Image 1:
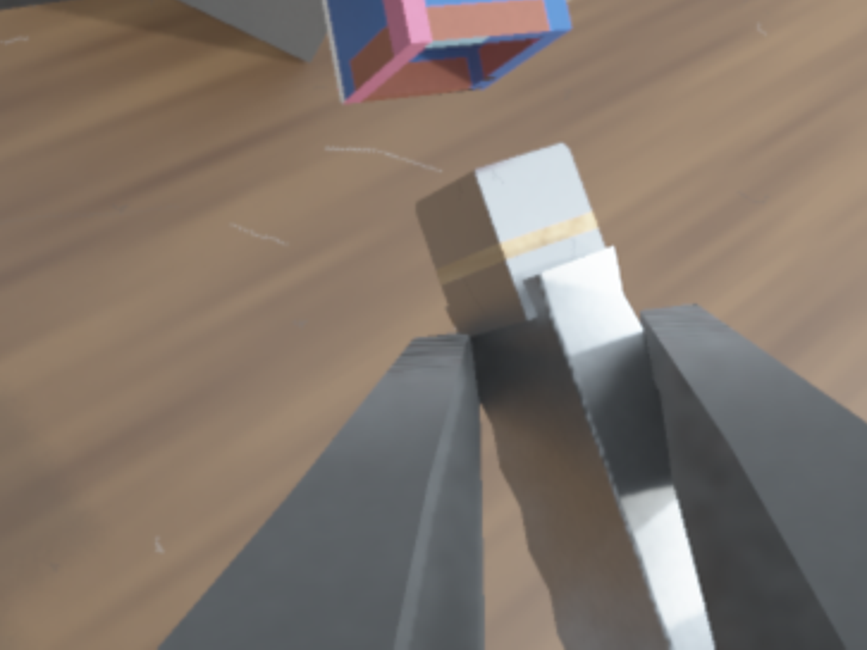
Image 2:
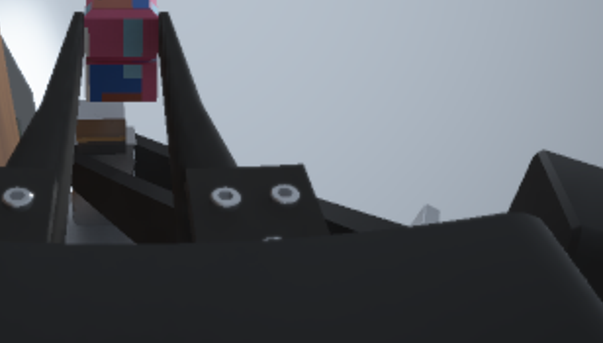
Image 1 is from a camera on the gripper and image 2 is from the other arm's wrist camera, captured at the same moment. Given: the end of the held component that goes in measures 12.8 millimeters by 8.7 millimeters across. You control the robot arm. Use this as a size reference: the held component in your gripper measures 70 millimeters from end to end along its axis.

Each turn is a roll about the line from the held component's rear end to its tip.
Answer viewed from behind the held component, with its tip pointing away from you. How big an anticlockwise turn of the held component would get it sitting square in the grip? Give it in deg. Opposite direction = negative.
29
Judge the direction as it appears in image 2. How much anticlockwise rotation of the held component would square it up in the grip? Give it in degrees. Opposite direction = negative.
-29
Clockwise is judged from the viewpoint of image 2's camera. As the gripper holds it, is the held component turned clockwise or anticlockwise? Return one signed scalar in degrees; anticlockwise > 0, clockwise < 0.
29
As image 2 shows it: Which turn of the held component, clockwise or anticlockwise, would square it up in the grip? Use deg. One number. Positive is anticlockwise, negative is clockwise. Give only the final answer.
-29
